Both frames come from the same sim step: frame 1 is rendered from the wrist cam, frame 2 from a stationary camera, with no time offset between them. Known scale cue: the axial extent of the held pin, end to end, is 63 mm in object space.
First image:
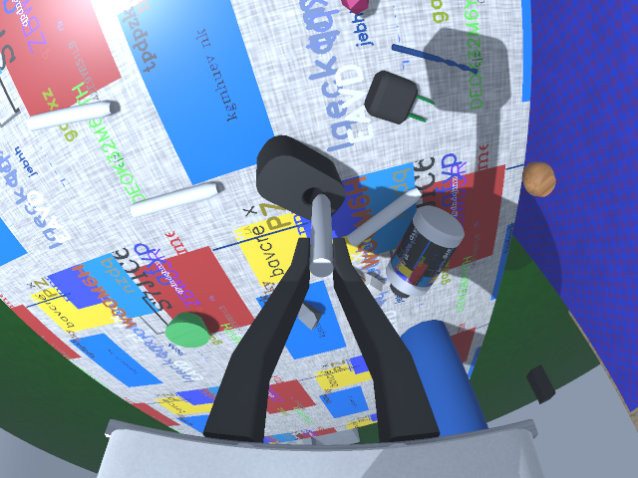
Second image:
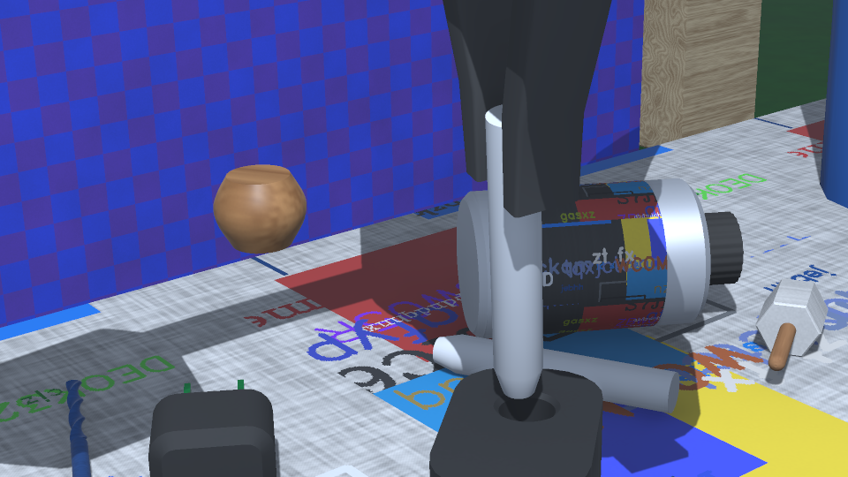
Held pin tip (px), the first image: (321, 199)
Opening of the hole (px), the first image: (313, 197)
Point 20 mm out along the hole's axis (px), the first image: (318, 217)
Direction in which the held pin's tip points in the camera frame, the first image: [0.00, -0.55, 0.83]
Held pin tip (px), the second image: (518, 389)
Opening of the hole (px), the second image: (527, 406)
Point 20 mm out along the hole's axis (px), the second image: (527, 316)
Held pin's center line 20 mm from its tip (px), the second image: (517, 309)
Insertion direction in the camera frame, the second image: [0.02, 0.94, 0.35]
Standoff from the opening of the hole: 1.8 mm
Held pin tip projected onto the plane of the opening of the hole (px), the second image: (518, 396)
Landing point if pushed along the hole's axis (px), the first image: (320, 197)
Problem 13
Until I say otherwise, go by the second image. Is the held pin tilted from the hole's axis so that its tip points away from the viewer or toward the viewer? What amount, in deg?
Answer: 11° away
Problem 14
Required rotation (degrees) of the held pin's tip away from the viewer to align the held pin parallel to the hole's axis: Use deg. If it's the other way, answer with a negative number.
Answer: -11
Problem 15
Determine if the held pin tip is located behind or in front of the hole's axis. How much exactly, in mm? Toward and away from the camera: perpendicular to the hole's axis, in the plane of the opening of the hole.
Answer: 4.1 mm behind
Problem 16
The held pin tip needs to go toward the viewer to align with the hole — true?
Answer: Yes
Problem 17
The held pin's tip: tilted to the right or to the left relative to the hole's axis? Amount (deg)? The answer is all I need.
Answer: 1° right
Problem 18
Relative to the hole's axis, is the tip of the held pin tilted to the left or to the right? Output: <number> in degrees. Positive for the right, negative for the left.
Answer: 1
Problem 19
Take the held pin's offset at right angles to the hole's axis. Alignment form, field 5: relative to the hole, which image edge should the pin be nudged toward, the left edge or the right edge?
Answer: Right edge
